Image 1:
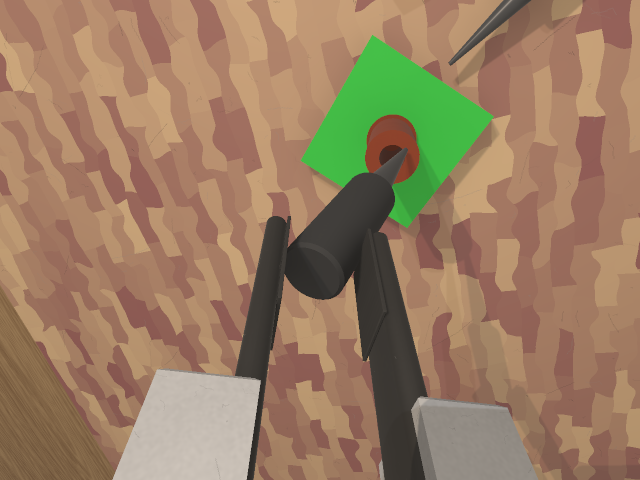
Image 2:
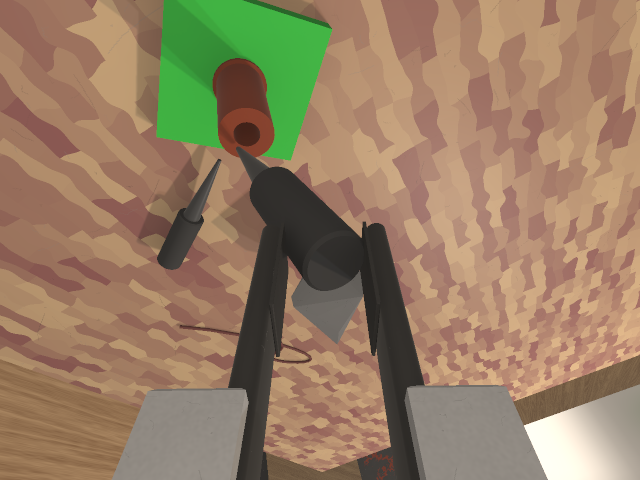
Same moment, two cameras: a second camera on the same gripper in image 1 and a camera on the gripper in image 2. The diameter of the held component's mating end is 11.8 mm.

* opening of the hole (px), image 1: (392, 157)
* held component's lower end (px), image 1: (405, 150)
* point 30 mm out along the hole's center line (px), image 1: (392, 172)
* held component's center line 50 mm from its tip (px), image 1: (372, 193)
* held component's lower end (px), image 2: (238, 148)
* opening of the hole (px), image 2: (246, 134)
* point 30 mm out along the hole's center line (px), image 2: (252, 171)
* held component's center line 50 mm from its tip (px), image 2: (272, 188)
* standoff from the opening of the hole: 2.5 mm
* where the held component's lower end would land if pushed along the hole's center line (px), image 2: (237, 145)
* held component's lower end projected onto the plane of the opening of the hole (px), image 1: (405, 149)
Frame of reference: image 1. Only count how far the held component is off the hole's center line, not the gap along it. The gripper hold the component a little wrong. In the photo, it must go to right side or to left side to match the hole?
Left side
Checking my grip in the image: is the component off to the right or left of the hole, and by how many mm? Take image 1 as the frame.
Right, 5.9 mm
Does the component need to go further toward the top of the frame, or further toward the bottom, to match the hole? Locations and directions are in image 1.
Further toward the bottom
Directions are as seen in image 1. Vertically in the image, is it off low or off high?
High
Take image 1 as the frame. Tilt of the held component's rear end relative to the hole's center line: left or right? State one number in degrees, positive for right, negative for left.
-15
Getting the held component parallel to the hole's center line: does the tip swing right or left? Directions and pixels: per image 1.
left
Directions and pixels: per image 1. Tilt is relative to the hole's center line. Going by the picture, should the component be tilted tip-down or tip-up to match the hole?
tip-down
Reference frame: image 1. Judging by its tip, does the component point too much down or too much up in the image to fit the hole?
up
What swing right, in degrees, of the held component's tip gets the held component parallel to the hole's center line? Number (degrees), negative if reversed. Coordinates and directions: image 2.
+13
